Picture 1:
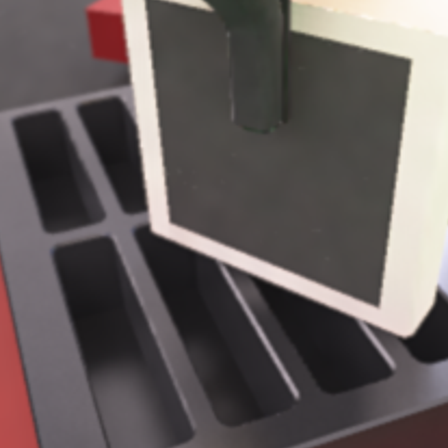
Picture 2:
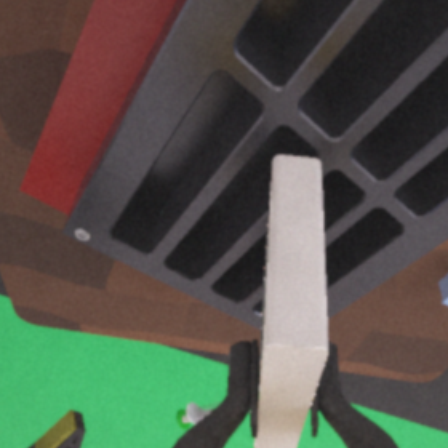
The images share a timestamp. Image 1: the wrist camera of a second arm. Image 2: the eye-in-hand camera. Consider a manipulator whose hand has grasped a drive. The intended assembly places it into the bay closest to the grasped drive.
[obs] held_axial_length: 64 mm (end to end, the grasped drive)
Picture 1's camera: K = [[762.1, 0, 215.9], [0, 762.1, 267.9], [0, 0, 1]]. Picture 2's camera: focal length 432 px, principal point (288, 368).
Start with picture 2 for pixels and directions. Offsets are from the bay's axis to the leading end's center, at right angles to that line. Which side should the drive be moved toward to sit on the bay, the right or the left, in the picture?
left
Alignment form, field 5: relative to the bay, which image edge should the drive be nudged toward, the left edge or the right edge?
Left edge
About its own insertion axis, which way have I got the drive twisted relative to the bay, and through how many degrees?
Counterclockwise, through 36 degrees.
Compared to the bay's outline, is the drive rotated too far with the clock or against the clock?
against
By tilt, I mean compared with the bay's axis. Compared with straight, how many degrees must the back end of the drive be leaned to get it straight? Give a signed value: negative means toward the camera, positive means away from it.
-2°
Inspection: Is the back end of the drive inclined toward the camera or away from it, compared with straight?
The back end is inclined 2° away from the camera.
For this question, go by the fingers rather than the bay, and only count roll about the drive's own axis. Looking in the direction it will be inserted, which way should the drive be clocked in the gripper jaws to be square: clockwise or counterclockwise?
Counterclockwise
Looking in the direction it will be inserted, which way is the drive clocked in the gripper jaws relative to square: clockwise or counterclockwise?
Clockwise
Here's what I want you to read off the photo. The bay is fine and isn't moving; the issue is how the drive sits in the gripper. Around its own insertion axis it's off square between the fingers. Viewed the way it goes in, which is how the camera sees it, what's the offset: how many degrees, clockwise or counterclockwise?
6 degrees clockwise
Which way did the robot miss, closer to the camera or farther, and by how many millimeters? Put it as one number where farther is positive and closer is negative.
-3.0 mm
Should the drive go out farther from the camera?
Yes
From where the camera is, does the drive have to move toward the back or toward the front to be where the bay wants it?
back
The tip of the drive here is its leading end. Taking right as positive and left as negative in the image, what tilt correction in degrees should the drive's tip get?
-2°
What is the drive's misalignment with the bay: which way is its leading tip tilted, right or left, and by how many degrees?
Right, 2 degrees
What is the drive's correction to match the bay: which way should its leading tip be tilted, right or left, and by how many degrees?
Left, 2 degrees
